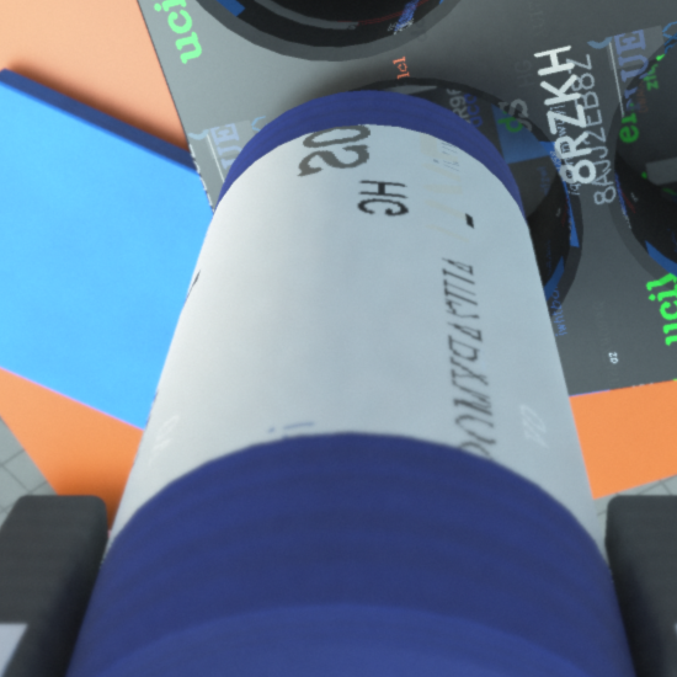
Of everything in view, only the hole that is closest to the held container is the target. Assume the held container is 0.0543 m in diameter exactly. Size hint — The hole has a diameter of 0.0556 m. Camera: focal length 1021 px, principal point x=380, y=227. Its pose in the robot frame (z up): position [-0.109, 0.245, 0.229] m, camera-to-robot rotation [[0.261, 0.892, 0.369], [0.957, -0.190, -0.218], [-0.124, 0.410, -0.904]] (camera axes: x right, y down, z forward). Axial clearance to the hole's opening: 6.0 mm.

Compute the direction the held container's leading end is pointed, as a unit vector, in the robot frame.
[-0.11, -0.09, -0.99]
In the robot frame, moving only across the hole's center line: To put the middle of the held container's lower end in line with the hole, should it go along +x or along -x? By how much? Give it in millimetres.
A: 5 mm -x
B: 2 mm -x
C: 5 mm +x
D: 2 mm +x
C
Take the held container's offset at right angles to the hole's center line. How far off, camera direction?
1 mm too close to the camera.
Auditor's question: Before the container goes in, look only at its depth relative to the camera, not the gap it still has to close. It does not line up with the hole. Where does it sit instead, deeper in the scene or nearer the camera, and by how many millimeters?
Nearer the camera, 1 mm
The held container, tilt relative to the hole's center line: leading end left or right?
left
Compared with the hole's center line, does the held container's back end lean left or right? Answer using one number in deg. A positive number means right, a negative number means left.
8
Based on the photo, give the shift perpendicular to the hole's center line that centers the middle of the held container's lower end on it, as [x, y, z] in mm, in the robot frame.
[5.4, 7.0, 0.0]
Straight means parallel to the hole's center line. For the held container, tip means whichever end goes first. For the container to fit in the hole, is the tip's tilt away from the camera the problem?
No
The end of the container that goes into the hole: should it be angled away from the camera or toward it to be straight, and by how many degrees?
Away from the camera, 3°
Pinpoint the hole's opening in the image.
x=418, y=234
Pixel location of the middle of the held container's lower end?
x=370, y=228
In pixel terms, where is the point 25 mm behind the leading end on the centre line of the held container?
x=367, y=306
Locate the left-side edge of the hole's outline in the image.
x=273, y=195
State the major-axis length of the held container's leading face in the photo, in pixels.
281 px
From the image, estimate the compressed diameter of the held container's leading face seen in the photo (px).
245 px
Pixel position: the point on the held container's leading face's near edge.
x=403, y=101
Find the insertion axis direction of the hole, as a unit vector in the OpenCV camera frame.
[0.12, -0.41, 0.90]
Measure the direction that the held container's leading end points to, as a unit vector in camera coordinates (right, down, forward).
[0.01, -0.49, 0.87]
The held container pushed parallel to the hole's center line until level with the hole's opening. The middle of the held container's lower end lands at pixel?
x=374, y=215
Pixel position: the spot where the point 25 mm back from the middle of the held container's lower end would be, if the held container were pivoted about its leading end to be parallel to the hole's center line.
x=349, y=294
